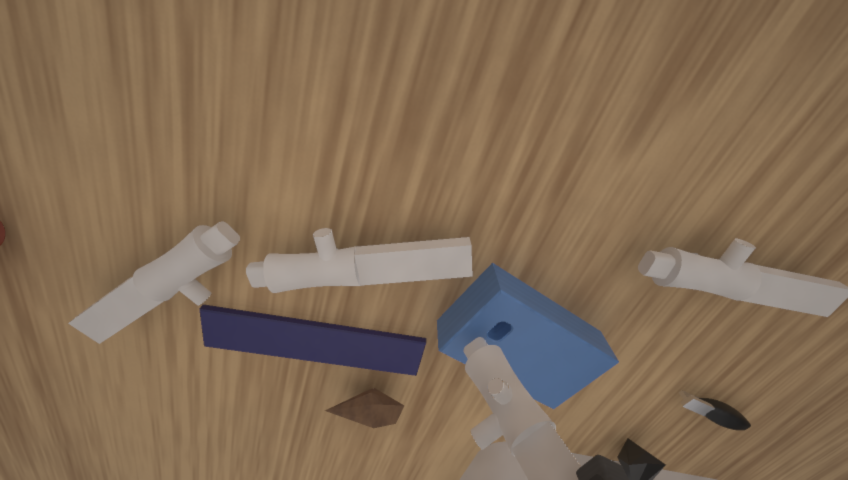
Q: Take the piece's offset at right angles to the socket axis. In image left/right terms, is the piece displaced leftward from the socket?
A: Yes

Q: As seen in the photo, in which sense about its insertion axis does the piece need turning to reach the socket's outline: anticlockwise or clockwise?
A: anticlockwise

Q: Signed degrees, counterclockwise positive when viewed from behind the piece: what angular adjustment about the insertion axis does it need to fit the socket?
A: +23

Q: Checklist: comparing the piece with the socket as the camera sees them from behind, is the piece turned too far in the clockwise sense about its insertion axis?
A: Yes

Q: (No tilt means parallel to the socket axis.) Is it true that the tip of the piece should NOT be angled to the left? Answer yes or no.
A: yes

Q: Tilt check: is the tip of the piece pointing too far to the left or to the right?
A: left
